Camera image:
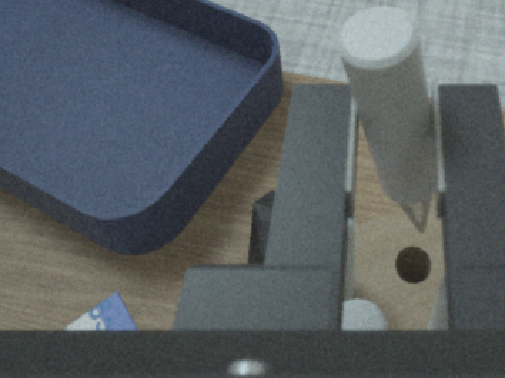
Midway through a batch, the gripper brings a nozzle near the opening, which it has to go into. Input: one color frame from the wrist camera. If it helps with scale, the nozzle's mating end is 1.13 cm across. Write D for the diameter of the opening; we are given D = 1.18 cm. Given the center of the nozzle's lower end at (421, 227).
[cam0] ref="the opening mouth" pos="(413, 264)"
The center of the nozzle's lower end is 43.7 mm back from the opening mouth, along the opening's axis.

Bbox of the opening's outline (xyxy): [395, 246, 431, 283]
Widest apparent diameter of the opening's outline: 38 px
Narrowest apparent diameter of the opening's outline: 36 px
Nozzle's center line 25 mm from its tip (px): (411, 181)
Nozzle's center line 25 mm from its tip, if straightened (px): (431, 178)
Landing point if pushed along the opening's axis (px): (409, 291)

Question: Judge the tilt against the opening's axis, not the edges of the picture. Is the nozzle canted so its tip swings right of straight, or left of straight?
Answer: Right

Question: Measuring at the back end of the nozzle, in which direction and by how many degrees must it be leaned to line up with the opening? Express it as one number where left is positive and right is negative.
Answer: -10°

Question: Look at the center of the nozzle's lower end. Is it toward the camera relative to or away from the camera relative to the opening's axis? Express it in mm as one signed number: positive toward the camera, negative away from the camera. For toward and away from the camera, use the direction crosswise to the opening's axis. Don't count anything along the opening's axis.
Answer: 8.2

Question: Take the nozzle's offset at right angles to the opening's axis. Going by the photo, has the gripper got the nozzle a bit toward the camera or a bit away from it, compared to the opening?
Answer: A bit toward the camera, 8.2 mm.

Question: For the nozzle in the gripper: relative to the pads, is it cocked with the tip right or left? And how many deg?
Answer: 7° right

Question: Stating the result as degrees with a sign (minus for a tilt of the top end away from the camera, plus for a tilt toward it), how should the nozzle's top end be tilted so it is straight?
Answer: -4°

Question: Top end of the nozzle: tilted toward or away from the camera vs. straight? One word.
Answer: toward
